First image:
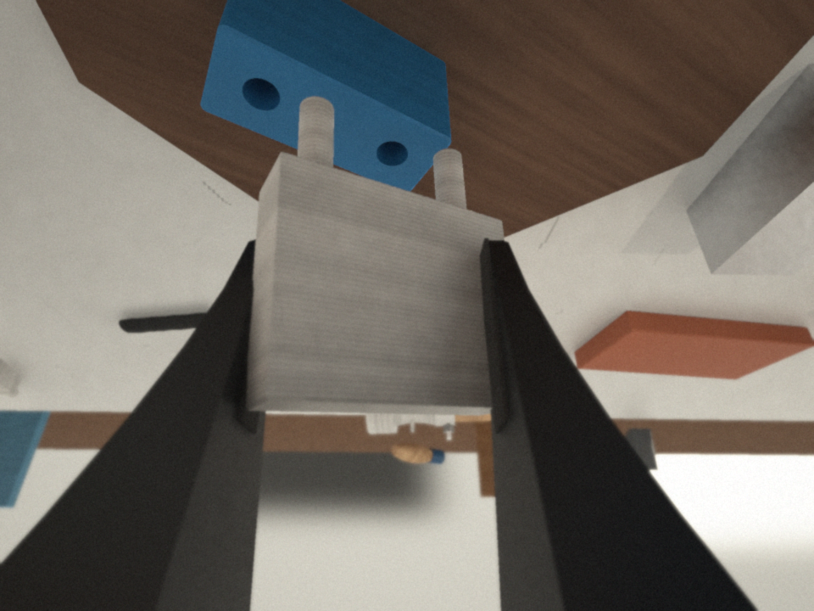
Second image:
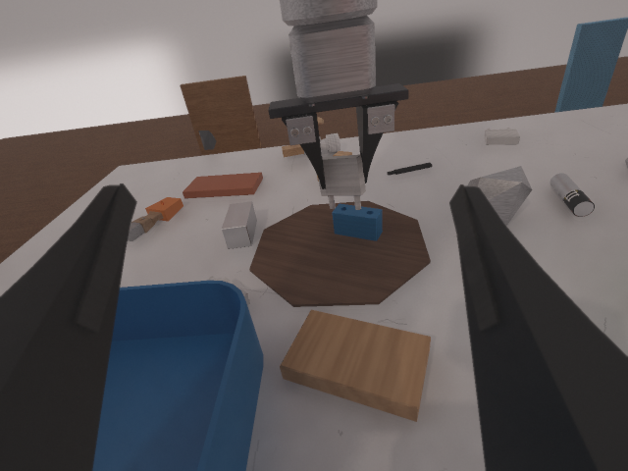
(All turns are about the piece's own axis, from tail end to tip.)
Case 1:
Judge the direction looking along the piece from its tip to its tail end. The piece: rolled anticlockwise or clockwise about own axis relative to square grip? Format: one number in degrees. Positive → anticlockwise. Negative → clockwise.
31
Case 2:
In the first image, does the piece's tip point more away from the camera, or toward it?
away
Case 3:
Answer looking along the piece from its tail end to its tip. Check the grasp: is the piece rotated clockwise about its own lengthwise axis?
yes
